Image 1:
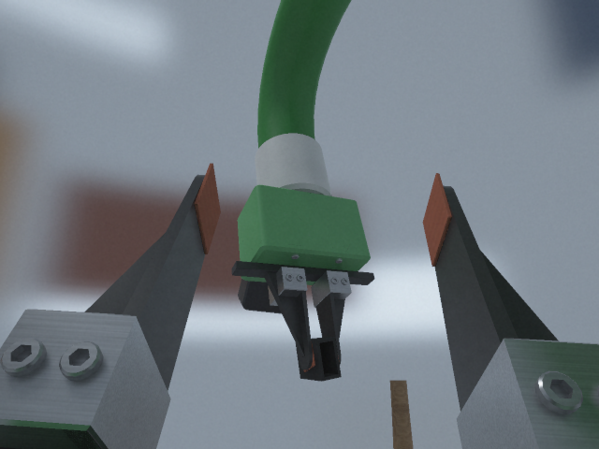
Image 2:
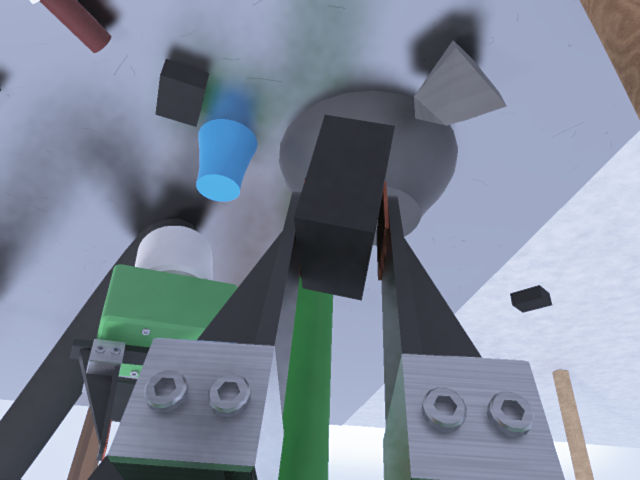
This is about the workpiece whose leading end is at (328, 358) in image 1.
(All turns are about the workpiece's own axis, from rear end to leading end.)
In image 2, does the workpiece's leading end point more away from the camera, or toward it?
away
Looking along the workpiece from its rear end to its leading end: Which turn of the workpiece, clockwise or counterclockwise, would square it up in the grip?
counterclockwise
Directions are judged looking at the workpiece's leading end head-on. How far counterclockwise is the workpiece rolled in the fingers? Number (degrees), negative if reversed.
9
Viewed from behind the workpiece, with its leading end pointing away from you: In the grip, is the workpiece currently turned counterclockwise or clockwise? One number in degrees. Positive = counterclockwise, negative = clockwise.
-9
